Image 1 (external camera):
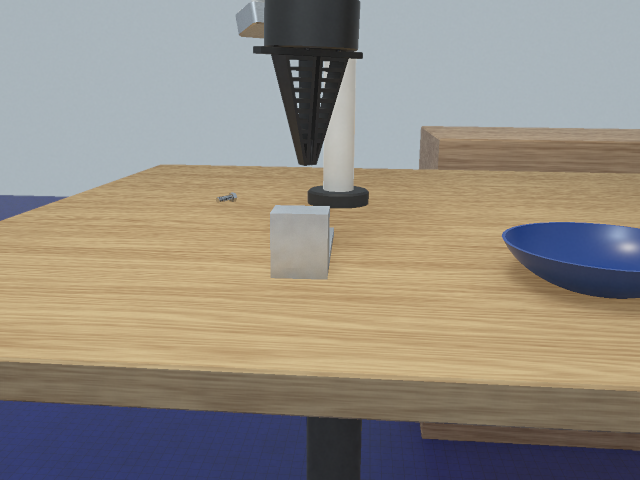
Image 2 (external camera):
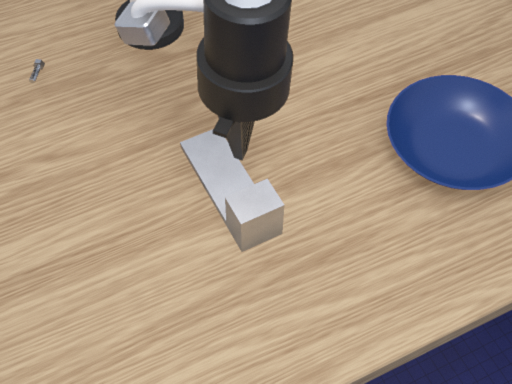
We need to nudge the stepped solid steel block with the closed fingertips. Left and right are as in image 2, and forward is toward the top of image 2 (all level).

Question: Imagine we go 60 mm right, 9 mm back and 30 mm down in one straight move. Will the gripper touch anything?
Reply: No.
